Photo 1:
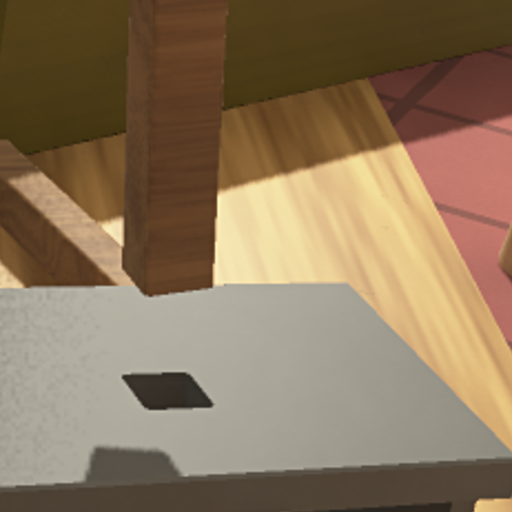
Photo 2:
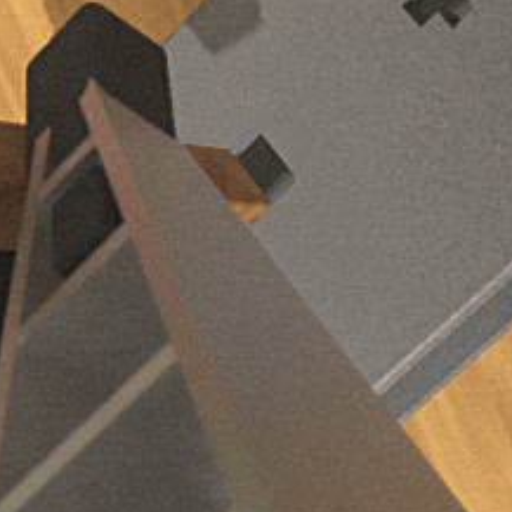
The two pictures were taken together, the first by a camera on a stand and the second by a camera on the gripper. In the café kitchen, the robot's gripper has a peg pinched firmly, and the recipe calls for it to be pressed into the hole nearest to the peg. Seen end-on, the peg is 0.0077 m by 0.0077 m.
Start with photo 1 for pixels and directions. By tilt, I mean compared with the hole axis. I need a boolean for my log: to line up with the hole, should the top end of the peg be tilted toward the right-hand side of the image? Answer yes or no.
yes

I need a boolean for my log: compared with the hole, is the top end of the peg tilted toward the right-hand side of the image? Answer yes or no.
no

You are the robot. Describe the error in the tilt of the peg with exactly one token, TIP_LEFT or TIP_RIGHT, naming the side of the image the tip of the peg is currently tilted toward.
TIP_RIGHT

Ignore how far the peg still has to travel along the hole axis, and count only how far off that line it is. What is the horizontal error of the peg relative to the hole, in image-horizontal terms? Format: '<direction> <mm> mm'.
left 2.1 mm

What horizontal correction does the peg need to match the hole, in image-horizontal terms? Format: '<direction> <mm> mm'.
right 2.1 mm

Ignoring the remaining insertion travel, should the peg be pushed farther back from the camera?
No.

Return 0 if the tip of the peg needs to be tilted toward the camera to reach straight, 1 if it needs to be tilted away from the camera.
0

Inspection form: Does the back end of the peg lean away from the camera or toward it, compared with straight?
The back end leans 3° toward the camera.

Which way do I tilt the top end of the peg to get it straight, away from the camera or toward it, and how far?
Away from the camera, 3 degrees
